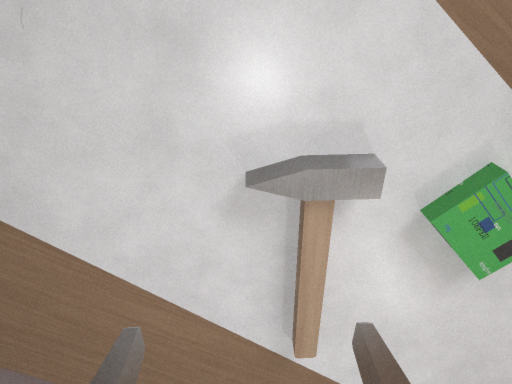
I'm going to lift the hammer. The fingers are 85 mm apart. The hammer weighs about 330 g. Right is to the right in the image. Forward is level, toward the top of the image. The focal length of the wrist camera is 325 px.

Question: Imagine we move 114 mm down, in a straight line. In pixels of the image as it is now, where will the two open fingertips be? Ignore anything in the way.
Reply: (187, 194) and (307, 193)

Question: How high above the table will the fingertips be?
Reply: 7 mm

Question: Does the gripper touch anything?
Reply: Yes

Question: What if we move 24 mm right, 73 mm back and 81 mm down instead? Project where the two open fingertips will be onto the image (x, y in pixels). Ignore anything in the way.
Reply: (223, 303) and (339, 301)
